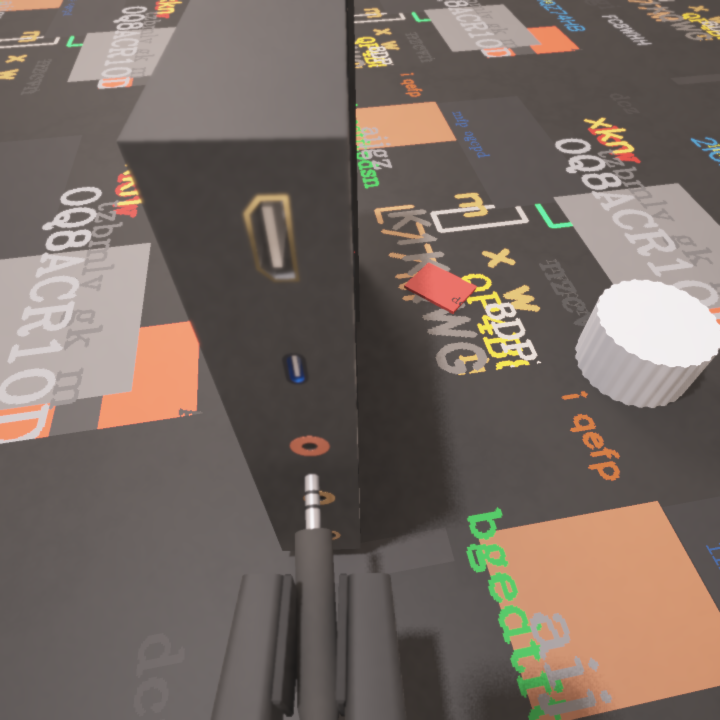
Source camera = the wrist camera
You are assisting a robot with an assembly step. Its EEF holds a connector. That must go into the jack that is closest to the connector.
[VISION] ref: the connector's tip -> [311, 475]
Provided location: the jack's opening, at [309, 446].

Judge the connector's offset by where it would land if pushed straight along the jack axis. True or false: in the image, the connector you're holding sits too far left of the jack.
False
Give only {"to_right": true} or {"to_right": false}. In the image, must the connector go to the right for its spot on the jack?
{"to_right": false}
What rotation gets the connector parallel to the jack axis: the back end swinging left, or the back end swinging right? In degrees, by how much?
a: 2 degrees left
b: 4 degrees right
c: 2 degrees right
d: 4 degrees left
d
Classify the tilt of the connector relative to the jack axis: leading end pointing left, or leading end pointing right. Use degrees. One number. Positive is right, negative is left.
-4
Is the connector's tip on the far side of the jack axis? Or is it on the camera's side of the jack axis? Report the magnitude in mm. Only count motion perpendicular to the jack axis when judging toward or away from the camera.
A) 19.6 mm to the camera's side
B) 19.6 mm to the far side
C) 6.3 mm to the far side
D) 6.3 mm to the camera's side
C
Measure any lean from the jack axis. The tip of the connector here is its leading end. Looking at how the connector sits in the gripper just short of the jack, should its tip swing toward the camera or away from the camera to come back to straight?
Its tip should swing 5° away from the camera.
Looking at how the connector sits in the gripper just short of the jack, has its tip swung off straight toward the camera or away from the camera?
Its tip has swung 5° toward the camera.
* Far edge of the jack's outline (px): [309, 450]
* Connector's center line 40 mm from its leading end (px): [317, 662]
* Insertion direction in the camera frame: [-0.03, -0.78, 0.62]
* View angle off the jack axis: 62 degrees
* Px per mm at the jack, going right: 4.1
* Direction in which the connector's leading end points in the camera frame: [-0.09, -0.83, 0.55]
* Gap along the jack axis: 4.7 mm
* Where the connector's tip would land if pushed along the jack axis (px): [312, 458]
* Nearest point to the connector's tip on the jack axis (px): [309, 464]
